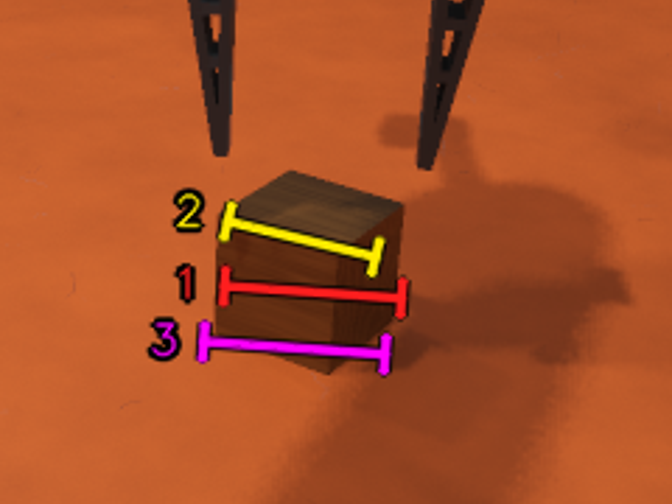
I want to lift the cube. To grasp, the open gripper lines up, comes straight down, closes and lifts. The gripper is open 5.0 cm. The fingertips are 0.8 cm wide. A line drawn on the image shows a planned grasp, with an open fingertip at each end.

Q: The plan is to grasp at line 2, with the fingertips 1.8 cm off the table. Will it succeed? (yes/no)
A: no
